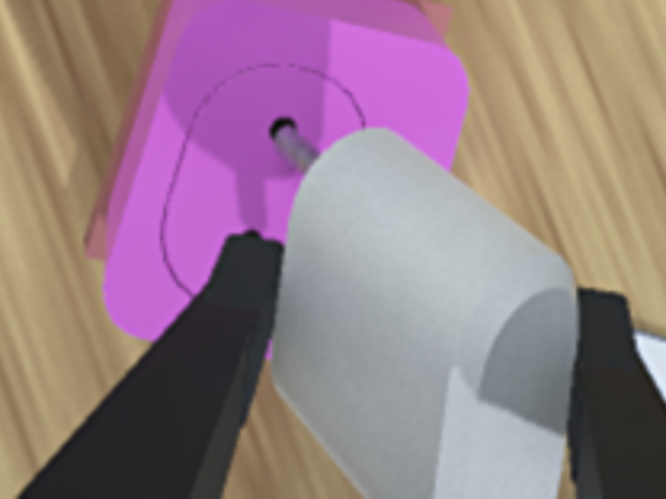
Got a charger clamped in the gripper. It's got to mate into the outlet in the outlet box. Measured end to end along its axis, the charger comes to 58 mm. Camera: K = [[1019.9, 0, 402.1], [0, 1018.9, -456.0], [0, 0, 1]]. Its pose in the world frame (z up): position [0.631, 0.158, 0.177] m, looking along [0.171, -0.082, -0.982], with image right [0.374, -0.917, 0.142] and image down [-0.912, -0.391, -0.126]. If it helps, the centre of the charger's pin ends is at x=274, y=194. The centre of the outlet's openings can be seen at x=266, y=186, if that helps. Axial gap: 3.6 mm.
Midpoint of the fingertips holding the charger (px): x=420, y=301
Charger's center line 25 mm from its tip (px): x=364, y=281
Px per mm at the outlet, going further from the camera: 5.8
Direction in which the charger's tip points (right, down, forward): [-0.64, -0.04, 0.76]
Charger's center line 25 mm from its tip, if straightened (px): x=295, y=283
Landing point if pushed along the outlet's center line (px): x=272, y=184
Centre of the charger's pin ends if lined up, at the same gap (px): x=269, y=197
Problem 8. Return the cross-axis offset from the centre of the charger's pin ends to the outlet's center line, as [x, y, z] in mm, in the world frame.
[-0.7, 0.7, 0.1]
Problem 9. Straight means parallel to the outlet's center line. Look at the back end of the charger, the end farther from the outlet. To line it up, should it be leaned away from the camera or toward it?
Toward it
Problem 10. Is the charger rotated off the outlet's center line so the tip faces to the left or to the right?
Left
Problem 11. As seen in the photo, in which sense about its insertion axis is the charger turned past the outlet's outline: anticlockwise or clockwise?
anticlockwise
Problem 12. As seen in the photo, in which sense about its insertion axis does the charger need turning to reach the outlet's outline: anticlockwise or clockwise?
clockwise
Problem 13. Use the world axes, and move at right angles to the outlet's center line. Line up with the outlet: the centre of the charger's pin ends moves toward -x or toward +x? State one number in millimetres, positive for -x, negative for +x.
0.7
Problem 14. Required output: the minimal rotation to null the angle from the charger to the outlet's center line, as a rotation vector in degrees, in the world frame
[-27, -4, 0]
